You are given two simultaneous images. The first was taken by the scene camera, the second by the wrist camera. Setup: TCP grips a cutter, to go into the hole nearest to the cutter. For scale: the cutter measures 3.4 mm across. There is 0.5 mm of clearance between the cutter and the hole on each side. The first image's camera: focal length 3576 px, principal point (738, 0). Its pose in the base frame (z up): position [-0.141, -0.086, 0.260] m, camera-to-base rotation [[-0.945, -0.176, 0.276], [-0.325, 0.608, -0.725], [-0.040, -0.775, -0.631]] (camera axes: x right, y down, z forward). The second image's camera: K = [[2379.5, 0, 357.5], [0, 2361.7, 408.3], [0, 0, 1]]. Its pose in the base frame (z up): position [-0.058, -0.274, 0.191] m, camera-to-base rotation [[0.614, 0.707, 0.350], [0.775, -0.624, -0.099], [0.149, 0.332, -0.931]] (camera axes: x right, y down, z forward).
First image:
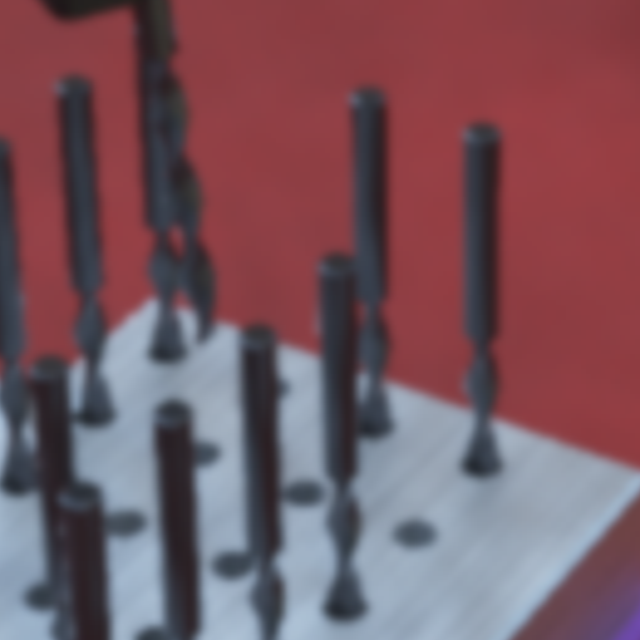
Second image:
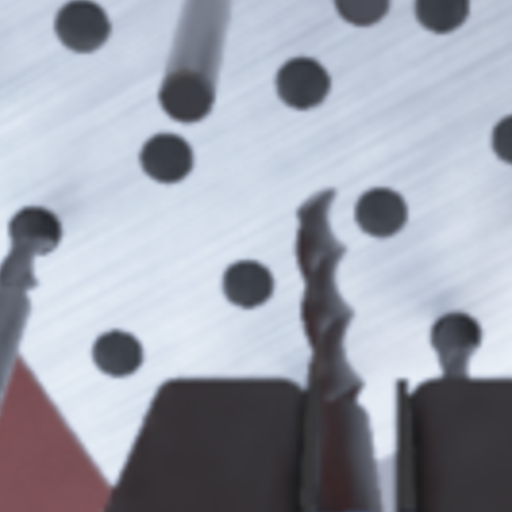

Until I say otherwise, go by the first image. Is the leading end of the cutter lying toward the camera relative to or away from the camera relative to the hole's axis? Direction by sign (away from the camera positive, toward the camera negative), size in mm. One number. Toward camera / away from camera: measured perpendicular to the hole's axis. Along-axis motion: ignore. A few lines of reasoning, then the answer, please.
The first image: leading end at (206, 334), hole at (233, 565)
The second image: leading end at (316, 204), hole at (302, 83)
Let g be the gap along the axis, d the offset away from the first image's camera, and s the offset to the right in the first image
s ≈ -1.5 mm
In the first image it looks 20.4 mm out along the axis: 0.77 g + 0.63 d = 20.4
In the second image it looks 7.9 mm out along the axis: 0.29 g + 0.9 d - 0.32 s = 7.9
Solving: g = 26.8 mm, d = -0.4 mm
Answer: -0.4
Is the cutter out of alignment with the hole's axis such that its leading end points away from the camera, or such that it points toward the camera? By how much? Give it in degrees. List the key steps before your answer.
Leading end at (206, 334)
30 mm back along its center line: (156, 36)
If it were straight, that would be at (193, 45)
The difference has a component of 13.4 px away from the camera
At about 6.08 px/mm, that's 13.4 / 6.08 = 2.2 mm
Its rear end leans asin(2.2 / 30) = 4° that way, so its leading end points toward the camera
Answer: Toward, 4°
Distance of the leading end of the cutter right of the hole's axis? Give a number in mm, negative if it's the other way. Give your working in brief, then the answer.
Leading end at (206, 334), hole at (233, 565)
Gap along the axis ≈ 26.5 mm
Pushed straight in, it lands at (216, 567)
Its miss has a component of 16.6 px left
Scale that way ≈ 10.92 px/mm
Offset = 16.6 / 10.92 = 1.5 mm
Answer: -1.5
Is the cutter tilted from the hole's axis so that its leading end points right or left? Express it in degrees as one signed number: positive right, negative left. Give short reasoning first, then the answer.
Leading end at (206, 334)
30 mm back along its center line: (156, 36)
If it were straight, that would be at (193, 45)
The difference has a component of 36.7 px left
At about 11.94 px/mm, that's 36.7 / 11.94 = 3.1 mm
Its rear end leans asin(3.1 / 30) = 6° that way, so its leading end points right
Answer: 6
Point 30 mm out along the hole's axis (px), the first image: (222, 299)
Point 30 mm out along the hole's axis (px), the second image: (292, 216)
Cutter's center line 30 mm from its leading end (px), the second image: (342, 437)
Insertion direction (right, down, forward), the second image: [0.00, -0.42, 0.91]
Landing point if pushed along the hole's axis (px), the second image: (322, 88)
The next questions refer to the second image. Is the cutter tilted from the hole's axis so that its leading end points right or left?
Left
